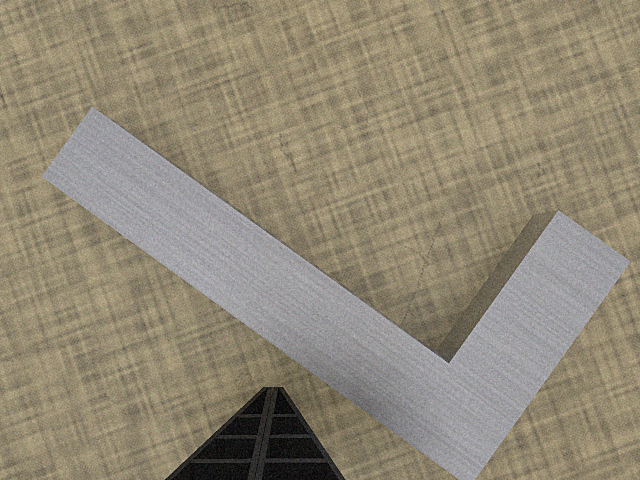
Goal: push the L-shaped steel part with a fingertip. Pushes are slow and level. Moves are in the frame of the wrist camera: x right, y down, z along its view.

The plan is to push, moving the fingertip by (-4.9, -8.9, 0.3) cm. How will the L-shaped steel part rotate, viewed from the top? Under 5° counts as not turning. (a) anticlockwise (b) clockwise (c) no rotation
b
